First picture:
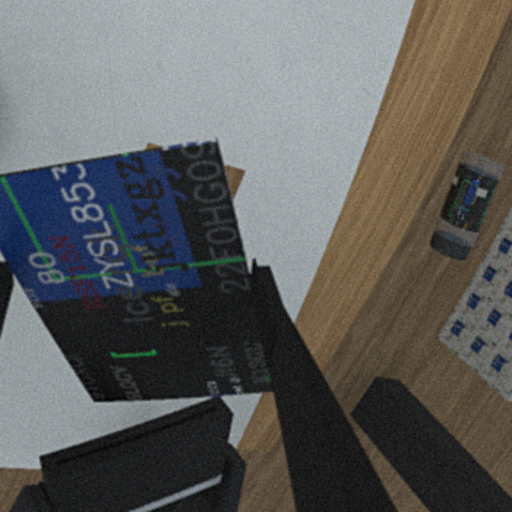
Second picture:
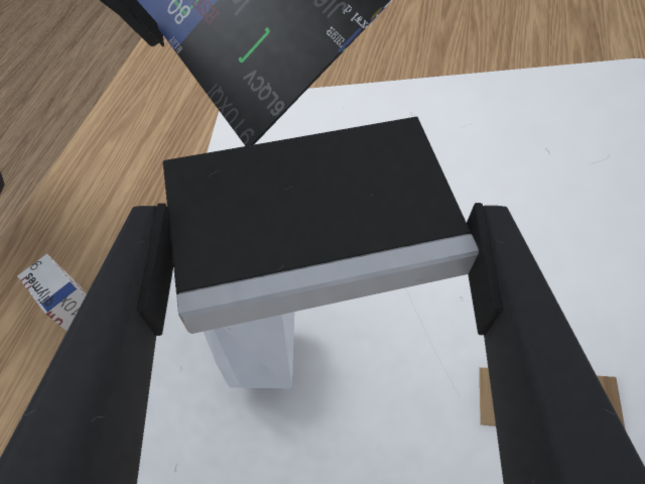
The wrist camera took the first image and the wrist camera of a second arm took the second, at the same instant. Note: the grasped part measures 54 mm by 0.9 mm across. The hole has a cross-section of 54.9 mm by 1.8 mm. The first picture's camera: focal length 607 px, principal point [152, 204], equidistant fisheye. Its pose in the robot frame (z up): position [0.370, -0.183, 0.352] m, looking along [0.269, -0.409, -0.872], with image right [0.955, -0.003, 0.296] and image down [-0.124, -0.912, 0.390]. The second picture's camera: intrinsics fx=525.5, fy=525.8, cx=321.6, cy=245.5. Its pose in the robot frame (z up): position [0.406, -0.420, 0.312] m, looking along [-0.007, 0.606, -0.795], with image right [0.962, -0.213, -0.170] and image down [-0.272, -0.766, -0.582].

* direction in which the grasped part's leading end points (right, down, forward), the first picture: [0.26, 0.74, 0.61]
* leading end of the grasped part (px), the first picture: [181, 397]
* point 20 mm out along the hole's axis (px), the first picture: [141, 394]
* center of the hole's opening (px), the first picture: [139, 436]
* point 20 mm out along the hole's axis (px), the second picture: [279, 95]
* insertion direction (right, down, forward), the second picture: [0.23, 0.83, -0.51]
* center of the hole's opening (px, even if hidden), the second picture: [294, 150]
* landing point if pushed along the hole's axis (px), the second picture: [336, 128]

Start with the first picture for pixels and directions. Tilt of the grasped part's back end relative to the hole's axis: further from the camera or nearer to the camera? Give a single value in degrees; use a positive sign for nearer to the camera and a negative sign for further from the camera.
+10

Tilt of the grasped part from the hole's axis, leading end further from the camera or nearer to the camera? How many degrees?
further, 10°

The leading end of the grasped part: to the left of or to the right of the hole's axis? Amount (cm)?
right, 1.17 cm

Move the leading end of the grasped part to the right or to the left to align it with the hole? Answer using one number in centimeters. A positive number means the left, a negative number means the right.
+1.17

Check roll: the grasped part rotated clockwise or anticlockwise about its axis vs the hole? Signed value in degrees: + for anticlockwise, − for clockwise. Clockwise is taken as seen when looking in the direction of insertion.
-33

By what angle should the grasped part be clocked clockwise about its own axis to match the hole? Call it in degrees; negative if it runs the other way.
-33
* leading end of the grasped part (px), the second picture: [318, 76]
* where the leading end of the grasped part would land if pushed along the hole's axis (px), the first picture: [177, 436]
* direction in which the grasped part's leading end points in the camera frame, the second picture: [0.54, 0.72, -0.43]

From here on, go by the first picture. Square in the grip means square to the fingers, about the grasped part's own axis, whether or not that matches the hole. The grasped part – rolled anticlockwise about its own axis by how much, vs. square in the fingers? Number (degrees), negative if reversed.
-7
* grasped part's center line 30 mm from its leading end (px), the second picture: [262, 15]
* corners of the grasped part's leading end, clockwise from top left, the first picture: [98, 400], [270, 389], [270, 392], [98, 402]

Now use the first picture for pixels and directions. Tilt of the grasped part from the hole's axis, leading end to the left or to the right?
right
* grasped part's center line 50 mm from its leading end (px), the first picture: [132, 285]

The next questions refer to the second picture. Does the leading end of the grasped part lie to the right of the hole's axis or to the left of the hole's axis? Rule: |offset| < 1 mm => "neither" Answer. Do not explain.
right
